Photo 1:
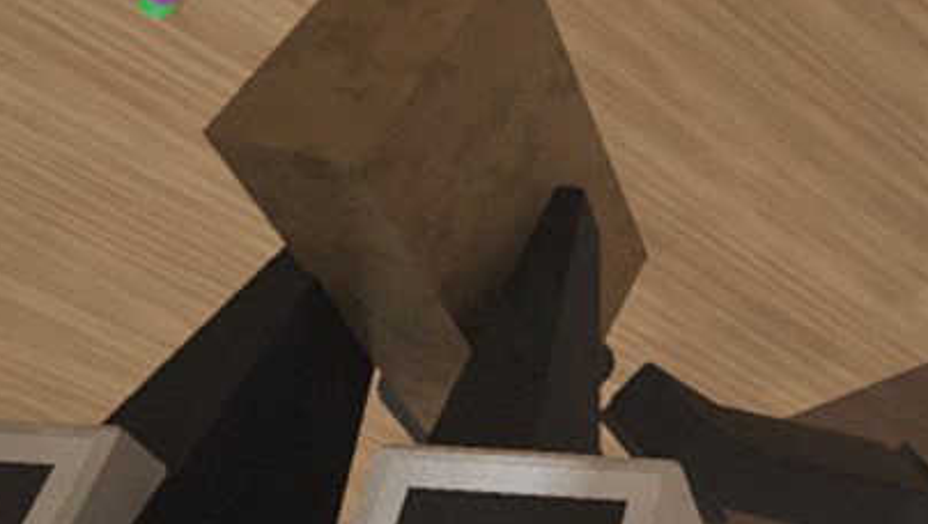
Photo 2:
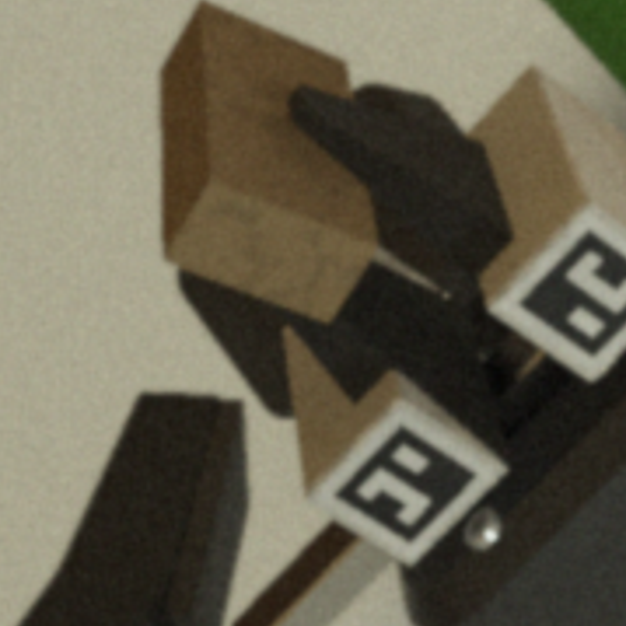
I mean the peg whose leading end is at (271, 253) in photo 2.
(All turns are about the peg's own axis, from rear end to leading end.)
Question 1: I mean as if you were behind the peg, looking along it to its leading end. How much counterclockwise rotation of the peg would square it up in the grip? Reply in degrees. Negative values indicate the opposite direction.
+12.4
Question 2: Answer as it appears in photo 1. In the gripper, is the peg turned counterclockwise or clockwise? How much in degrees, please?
clockwise, 12.4 deg
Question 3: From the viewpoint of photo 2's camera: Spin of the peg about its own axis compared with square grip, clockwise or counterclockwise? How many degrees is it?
counterclockwise, 12.4 deg
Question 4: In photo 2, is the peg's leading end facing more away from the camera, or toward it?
toward
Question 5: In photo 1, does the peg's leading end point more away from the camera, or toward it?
away
